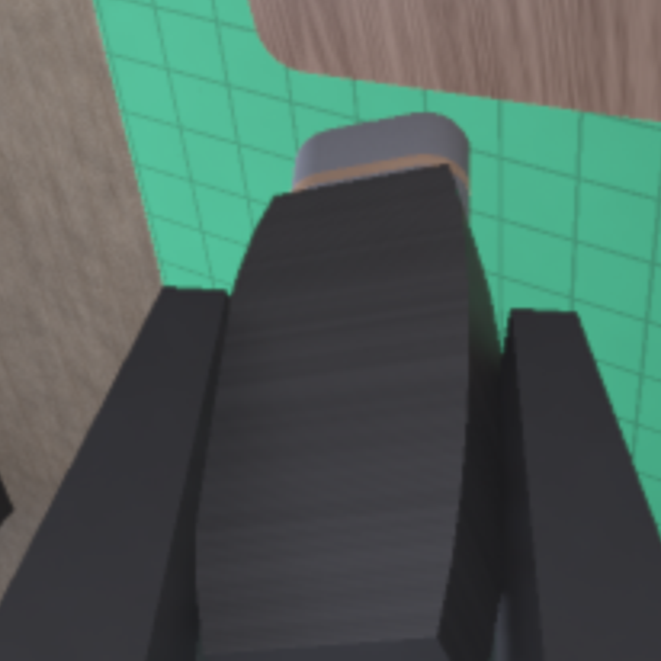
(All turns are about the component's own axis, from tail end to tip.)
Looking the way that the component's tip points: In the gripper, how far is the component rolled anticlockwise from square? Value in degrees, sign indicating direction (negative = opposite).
18.8
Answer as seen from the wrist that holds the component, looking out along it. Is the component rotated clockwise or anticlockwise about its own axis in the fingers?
anticlockwise
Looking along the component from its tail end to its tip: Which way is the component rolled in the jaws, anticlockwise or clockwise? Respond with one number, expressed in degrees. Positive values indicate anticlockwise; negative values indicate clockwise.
18.8
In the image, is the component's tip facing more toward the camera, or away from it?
away
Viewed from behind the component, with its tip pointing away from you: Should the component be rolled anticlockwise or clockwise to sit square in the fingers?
clockwise
